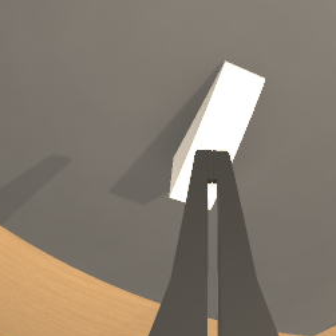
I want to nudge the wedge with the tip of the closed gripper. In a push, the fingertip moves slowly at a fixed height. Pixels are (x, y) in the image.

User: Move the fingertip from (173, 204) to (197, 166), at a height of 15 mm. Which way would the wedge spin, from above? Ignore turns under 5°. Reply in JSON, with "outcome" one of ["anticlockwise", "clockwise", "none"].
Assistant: {"outcome": "none"}
